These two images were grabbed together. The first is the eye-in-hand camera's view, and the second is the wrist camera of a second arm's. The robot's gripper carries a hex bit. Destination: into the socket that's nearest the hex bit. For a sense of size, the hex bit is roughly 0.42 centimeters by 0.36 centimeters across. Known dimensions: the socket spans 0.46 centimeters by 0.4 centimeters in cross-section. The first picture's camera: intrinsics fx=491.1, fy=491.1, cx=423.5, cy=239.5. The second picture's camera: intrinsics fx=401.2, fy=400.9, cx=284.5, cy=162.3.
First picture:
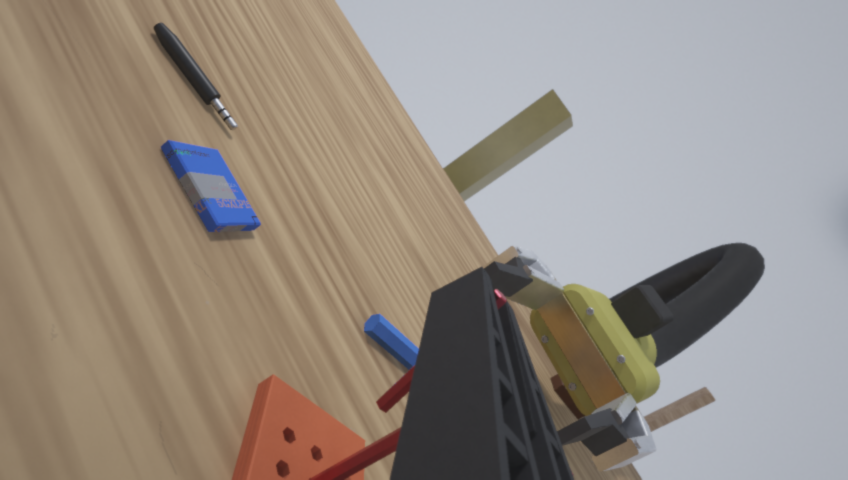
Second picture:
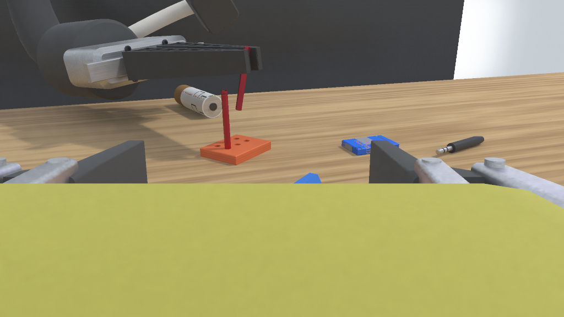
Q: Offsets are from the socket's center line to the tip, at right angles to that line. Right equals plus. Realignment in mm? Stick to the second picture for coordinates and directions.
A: -1.8 mm
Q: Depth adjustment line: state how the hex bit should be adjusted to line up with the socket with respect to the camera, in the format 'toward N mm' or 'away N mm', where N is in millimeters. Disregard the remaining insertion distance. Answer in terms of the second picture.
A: toward 1.0 mm
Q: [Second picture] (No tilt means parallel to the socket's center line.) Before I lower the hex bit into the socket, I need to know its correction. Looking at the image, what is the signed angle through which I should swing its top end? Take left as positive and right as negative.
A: 11°
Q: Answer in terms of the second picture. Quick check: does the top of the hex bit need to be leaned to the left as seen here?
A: Yes.
